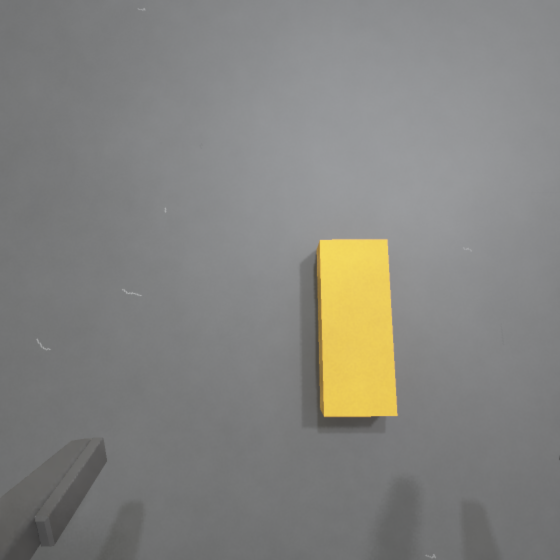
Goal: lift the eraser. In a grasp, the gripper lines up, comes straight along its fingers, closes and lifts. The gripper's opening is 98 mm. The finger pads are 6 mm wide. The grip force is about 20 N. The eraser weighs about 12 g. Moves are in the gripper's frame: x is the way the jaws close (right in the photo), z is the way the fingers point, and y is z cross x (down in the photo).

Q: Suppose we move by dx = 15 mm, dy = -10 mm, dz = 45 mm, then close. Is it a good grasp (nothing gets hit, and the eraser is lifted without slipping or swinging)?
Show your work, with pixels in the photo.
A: Open fingertips: (210, 325) and (511, 323)
Their height above the table: 10 mm
Way in: clear.
The fingers overlap it by 4 mm from their tips.
Width at the pads: 22 mm
Once gripped, the pads press on it head-on.
Weight: about 12 g
Center of mass: (353, 325)
The pads can hold that.
Answer: Yes

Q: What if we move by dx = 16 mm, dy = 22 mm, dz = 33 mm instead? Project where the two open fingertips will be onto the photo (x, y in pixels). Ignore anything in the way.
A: (212, 431) and (519, 430)
